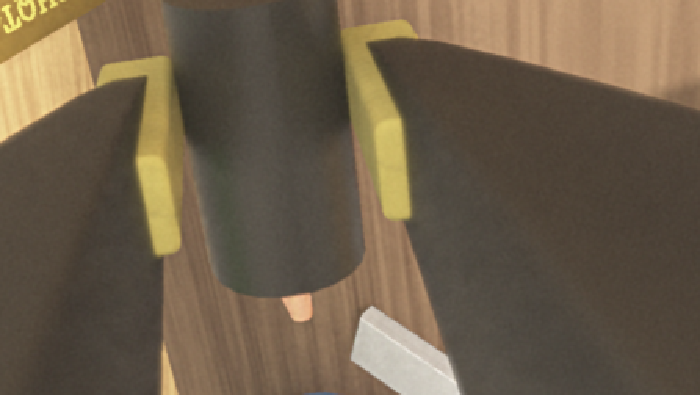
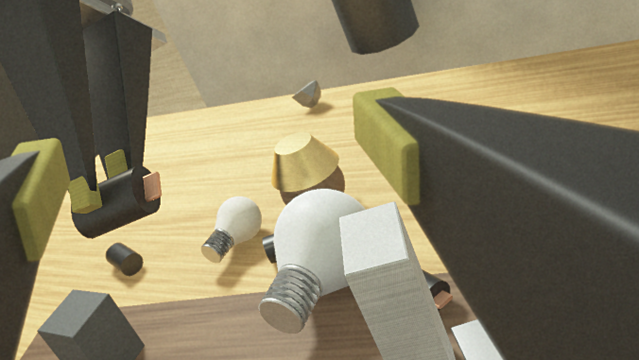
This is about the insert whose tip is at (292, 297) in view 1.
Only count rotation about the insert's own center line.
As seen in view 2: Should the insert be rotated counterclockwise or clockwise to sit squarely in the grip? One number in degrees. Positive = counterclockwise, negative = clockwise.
+11
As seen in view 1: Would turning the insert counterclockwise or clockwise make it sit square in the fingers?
clockwise
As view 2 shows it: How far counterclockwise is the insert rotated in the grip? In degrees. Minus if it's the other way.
-11
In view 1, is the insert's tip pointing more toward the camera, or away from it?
away
